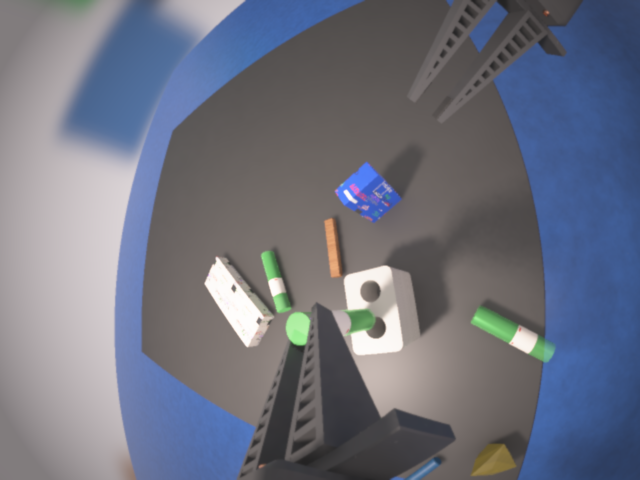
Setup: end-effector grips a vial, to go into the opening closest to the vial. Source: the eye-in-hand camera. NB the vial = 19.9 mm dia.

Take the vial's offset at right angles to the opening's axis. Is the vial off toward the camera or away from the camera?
away from the camera
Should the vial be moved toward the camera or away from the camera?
toward the camera
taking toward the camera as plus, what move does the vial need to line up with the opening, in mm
+4.8 mm
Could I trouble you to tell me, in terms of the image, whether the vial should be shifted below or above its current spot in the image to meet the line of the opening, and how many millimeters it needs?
Below, 9.5 mm
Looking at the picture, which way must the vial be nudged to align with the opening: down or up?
Down
